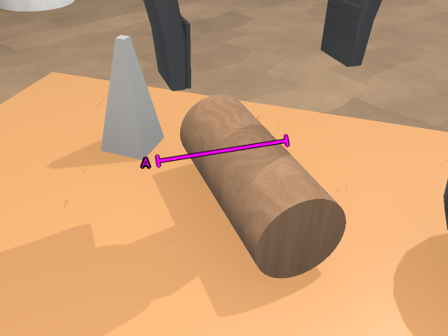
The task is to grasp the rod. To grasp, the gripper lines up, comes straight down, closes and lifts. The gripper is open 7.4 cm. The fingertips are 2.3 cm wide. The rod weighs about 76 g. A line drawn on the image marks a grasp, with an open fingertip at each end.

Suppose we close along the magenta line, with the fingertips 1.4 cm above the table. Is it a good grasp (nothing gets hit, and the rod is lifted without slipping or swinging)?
Yes.
